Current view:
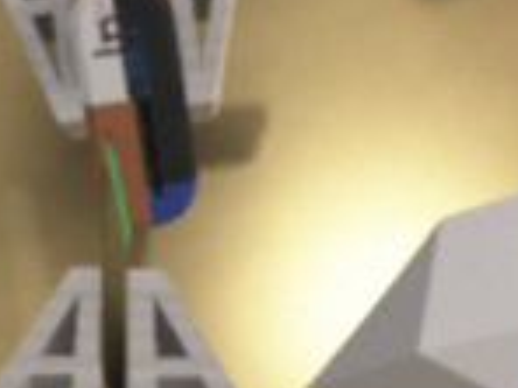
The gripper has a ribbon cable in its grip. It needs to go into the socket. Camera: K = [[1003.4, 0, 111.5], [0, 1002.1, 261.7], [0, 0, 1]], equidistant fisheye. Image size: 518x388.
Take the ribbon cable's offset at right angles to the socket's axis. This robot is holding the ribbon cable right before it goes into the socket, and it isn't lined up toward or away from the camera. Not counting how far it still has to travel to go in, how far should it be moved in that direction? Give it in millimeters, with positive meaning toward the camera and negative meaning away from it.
+3.3 mm
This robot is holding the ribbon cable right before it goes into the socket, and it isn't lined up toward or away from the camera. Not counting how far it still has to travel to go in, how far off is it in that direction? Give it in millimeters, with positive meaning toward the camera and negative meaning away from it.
-3.3 mm
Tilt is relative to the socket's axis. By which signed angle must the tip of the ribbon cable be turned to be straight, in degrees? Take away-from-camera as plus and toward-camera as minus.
+9°
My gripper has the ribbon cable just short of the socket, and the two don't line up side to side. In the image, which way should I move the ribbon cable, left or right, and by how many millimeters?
Right, 4.5 mm
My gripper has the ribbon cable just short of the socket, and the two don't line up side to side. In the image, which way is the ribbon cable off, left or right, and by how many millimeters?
Left, 4.5 mm
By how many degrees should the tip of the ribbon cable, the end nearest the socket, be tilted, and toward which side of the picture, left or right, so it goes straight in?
2° to the right
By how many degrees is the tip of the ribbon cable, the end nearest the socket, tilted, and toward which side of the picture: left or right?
2° to the left
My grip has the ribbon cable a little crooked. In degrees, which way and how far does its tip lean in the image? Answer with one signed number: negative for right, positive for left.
2°
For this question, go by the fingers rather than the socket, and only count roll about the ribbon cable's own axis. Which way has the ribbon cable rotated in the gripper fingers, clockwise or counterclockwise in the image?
Counterclockwise
